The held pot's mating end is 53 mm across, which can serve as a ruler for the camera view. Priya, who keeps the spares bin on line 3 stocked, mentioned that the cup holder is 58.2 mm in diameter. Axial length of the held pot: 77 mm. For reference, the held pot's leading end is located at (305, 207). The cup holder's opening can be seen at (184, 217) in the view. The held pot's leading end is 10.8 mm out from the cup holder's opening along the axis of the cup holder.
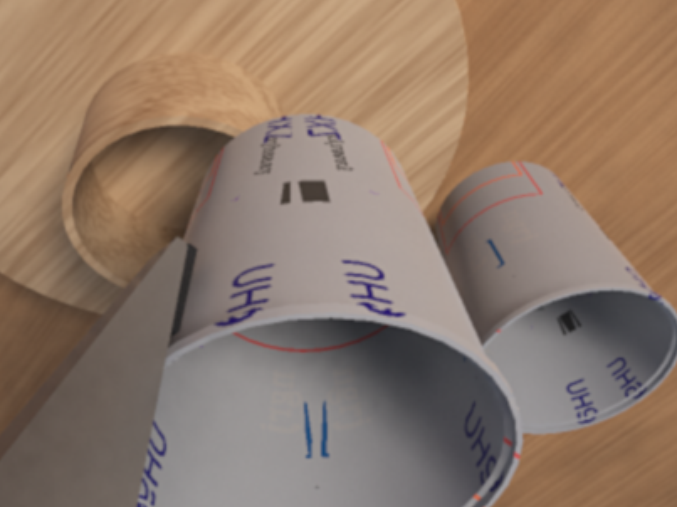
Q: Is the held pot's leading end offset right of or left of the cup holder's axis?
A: Right
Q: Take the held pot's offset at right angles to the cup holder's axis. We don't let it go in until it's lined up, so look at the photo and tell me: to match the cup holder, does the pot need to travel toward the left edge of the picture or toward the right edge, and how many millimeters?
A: Toward the left edge, 32 mm
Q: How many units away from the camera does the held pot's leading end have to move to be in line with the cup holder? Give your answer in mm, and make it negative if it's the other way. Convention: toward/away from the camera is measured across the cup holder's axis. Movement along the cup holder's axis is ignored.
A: 11
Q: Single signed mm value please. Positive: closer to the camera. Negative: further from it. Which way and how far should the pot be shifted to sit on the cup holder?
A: -11
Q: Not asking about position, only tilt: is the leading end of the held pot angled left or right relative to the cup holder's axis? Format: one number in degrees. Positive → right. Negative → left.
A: 3.6
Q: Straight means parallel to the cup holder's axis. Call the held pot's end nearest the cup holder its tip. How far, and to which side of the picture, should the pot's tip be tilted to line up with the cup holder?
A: 3.6° to the left
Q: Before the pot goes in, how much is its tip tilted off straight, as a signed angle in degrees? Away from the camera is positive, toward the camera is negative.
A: +3.0°
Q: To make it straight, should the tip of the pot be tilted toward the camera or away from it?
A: The tip should be tilted 3.0° toward the camera.
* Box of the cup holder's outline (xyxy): [72, 125, 290, 294]
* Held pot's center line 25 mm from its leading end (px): (308, 269)
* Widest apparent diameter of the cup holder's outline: 219 px
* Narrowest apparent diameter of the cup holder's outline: 169 px
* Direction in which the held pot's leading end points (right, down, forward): [-0.06, -0.57, 0.82]
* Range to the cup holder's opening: 19.9 cm
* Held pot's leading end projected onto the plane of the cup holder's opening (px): (302, 182)
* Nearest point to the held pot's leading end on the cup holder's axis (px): (182, 243)
